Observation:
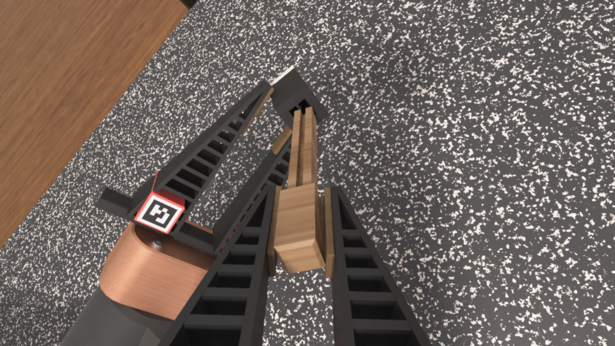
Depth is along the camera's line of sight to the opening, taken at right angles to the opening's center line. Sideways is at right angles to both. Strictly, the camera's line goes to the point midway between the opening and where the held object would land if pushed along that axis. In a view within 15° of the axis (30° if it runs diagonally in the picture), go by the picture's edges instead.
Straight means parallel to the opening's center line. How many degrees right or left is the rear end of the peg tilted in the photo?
14° left.
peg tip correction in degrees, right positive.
-14
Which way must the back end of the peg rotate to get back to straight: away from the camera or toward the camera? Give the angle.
Toward the camera, 2°
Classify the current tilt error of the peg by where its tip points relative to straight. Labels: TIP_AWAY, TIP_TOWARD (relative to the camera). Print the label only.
TIP_TOWARD
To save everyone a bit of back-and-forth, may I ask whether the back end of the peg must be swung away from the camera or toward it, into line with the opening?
Toward
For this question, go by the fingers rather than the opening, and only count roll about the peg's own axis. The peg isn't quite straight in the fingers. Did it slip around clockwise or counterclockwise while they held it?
It slipped around counterclockwise, 18 degrees.
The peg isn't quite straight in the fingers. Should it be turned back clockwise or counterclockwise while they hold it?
It should be turned back clockwise, 18 degrees.
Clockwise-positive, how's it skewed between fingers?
-18°
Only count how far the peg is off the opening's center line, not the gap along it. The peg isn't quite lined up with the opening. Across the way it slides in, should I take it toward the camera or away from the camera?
toward
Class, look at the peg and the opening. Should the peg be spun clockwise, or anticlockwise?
anticlockwise
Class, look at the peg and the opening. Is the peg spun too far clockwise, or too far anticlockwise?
clockwise
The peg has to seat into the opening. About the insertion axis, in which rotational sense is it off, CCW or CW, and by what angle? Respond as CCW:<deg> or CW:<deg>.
CW:20
